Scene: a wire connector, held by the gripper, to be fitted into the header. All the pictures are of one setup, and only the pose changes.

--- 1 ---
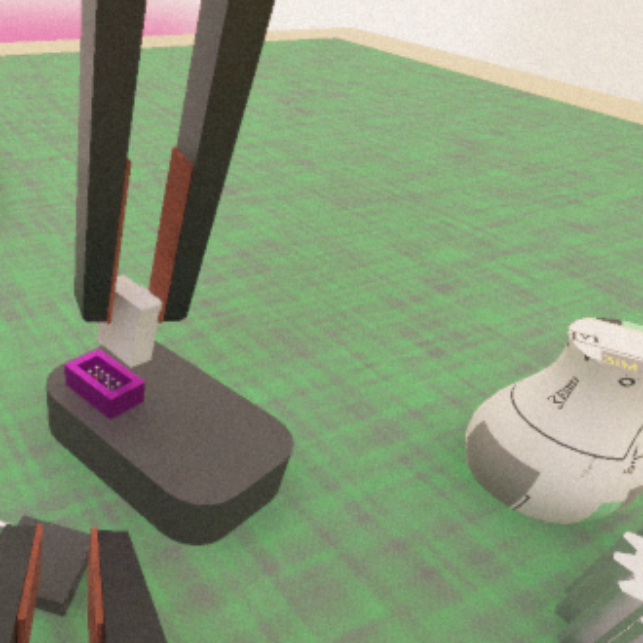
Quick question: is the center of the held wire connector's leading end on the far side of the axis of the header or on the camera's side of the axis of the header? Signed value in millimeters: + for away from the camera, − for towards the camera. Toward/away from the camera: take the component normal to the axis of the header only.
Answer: +2.6
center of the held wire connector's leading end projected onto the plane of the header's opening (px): [122, 368]

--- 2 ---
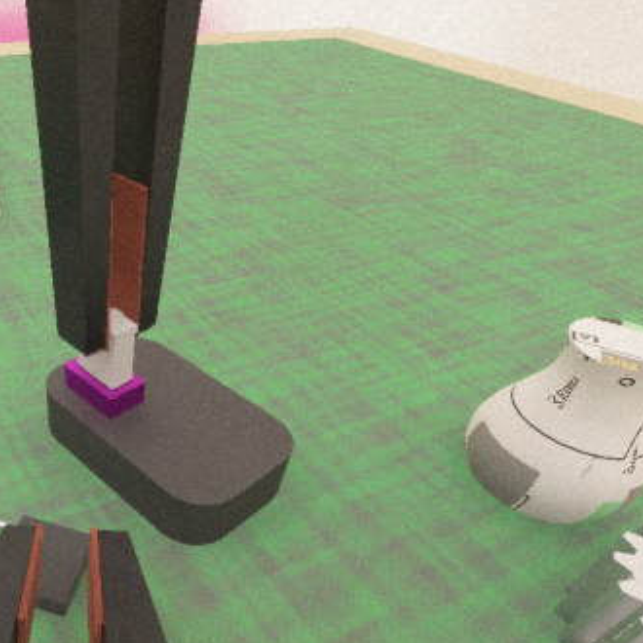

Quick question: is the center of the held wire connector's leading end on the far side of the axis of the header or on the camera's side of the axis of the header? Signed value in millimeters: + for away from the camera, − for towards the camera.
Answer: 0.0
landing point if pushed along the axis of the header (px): [104, 372]

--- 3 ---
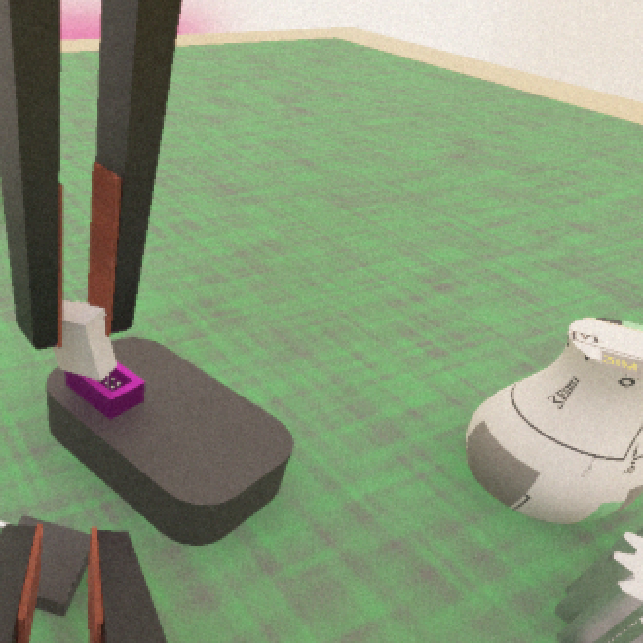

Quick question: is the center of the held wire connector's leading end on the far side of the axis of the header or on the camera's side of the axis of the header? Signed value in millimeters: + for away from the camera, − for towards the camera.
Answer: -2.7
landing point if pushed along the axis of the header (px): [88, 378]

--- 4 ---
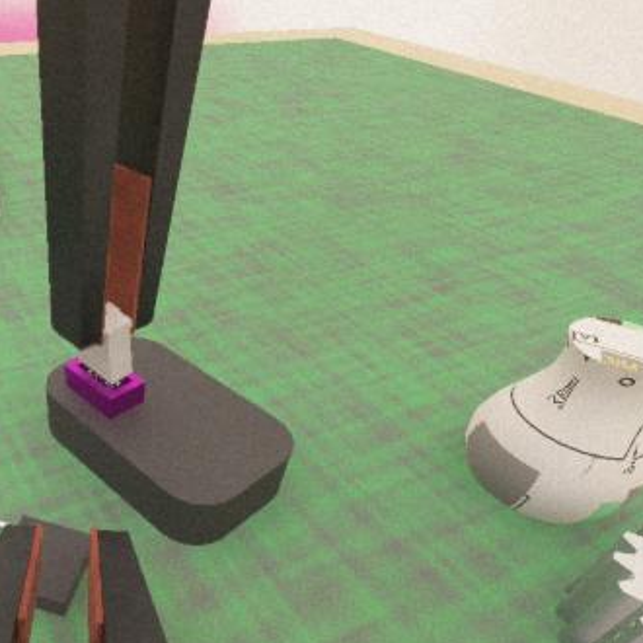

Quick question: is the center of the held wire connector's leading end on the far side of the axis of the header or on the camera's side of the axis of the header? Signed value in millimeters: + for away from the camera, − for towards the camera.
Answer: 0.0
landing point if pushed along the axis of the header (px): [104, 372]

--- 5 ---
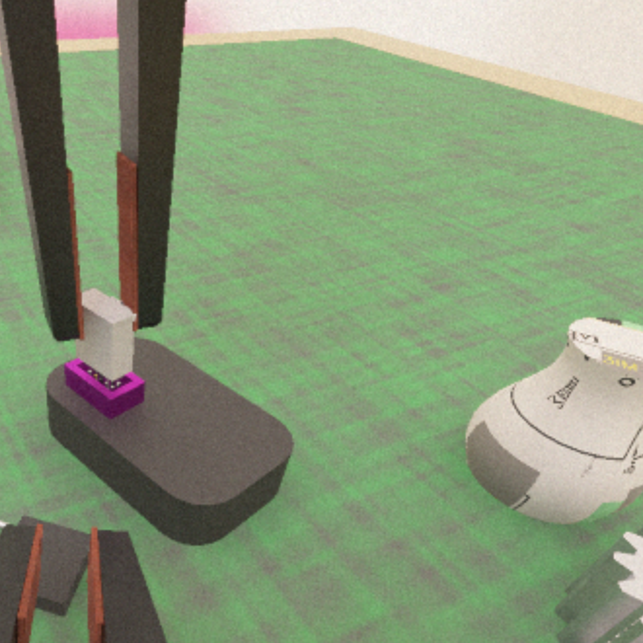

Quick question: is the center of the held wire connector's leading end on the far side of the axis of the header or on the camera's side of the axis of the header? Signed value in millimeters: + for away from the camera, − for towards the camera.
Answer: -3.5
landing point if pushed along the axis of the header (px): [103, 380]

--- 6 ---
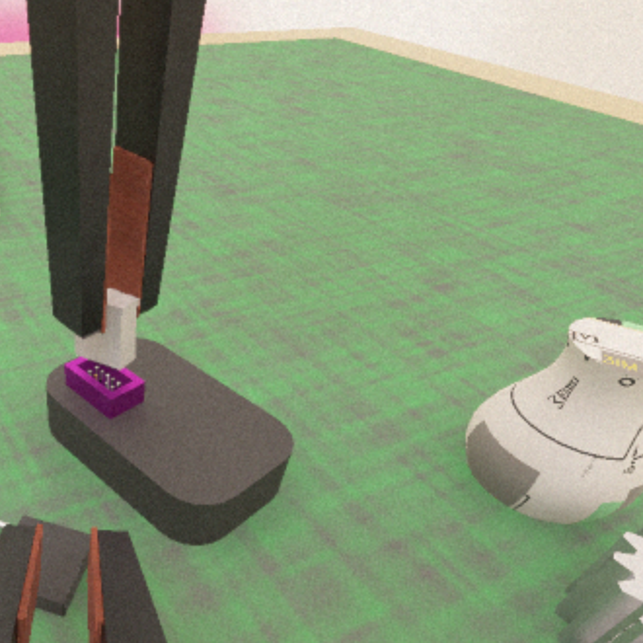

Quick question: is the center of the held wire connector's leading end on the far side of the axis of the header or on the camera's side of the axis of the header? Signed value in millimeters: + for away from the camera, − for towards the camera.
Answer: 0.0
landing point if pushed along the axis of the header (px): [104, 372]

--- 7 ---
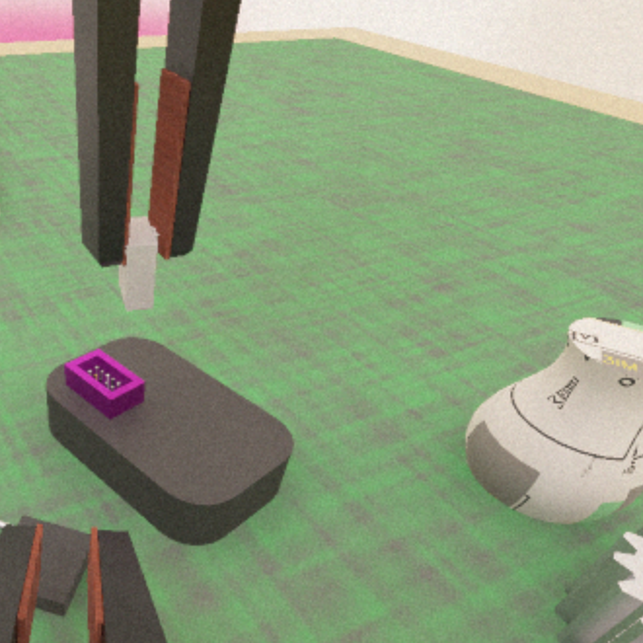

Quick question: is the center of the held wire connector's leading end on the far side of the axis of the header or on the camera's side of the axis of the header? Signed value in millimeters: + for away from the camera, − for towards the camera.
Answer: +10.1
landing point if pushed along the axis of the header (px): [131, 354]

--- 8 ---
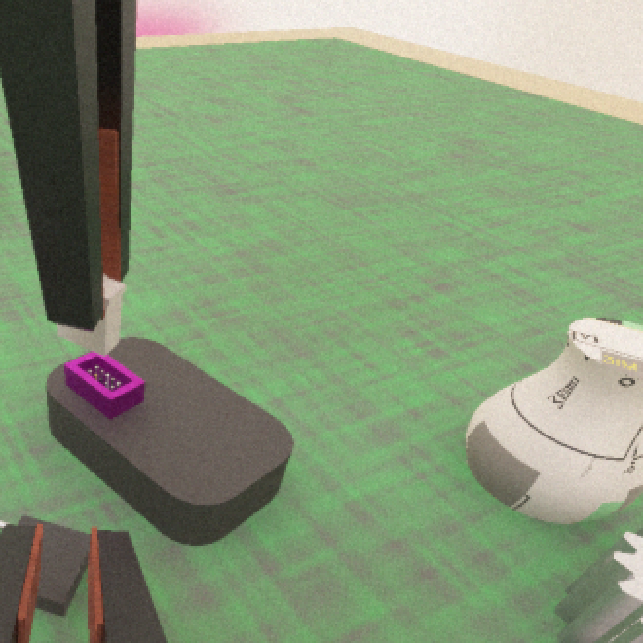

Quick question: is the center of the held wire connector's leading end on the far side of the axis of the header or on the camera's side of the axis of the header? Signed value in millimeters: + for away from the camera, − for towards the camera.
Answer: -0.7
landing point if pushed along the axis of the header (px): [88, 374]
